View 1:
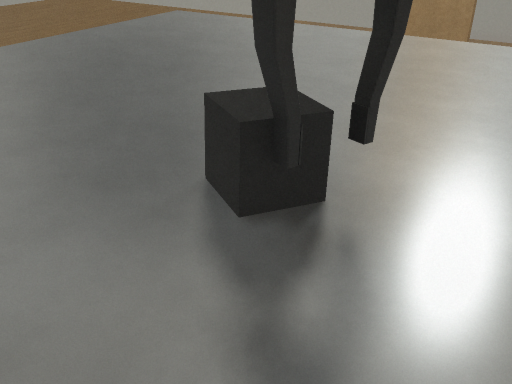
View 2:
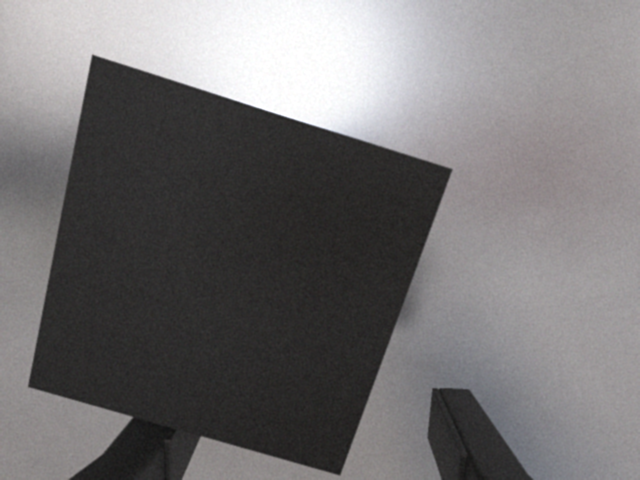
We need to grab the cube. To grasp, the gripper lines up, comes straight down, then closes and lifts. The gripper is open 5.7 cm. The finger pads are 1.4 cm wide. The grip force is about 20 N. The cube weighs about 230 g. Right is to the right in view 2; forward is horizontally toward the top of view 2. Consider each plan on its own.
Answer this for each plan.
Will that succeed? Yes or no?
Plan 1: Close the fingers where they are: No
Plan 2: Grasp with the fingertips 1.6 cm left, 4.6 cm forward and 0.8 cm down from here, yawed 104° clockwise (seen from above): No
